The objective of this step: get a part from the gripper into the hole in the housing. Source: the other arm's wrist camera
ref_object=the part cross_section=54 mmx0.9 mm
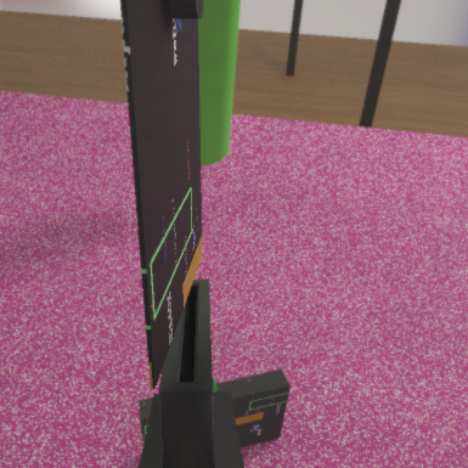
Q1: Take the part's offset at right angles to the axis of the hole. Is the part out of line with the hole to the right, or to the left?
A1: left
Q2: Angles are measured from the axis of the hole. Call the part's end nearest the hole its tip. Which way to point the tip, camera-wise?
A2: Toward the camera.
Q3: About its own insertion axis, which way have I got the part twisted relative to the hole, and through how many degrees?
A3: Clockwise, through 10 degrees.
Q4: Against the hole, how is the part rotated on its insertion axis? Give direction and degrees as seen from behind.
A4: Clockwise 10°
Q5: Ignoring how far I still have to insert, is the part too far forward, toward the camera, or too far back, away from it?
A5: It's too far forward.
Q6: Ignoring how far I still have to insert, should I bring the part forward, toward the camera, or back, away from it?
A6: I should bring it back.
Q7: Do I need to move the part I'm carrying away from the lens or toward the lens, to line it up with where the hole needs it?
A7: I need to move it away from the lens.
